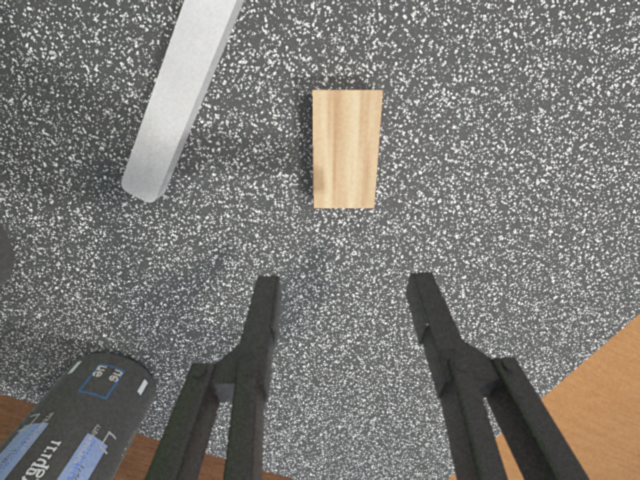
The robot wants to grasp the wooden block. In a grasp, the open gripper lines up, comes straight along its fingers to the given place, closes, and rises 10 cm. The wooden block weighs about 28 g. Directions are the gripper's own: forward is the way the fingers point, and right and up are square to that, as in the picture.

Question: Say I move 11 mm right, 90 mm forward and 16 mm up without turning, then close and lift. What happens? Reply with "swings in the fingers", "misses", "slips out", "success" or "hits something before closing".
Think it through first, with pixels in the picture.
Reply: Open fingertips: (308, 155) and (397, 153)
Their height above the table: 8 mm
Way in: clear.
The fingers overlap it by 13 mm from their tips.
Width at the pads: 36 mm
Once gripped, the pads press on it head-on.
Weight: about 28 g
Center of mass: (344, 150)
The pads can hold that.
Answer: success
